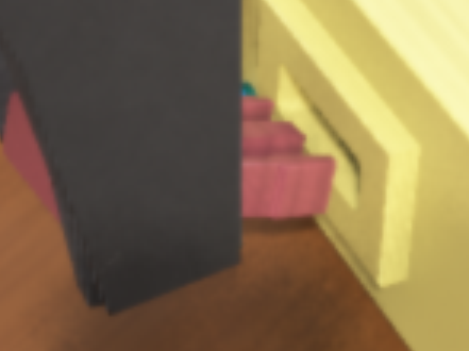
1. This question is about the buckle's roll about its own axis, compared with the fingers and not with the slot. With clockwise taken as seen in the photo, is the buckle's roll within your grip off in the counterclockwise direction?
Yes
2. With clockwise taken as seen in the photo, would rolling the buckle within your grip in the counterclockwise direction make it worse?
Yes
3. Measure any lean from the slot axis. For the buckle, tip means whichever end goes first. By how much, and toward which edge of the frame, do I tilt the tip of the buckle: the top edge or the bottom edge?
13° toward the top edge
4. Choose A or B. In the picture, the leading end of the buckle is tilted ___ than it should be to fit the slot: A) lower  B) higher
A
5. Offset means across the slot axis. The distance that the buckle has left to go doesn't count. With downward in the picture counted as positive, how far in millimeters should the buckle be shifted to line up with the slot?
-1.4 mm
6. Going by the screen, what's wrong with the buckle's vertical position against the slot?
It's low
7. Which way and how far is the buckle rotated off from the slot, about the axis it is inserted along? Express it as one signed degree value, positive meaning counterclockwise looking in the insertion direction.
+11°
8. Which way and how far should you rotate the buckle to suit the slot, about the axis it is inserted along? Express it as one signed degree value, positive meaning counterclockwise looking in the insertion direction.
-11°
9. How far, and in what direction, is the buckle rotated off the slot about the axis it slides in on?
11 degrees counterclockwise
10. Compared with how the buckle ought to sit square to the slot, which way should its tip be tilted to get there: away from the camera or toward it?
Toward it
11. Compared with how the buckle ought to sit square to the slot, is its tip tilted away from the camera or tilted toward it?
Away from the camera
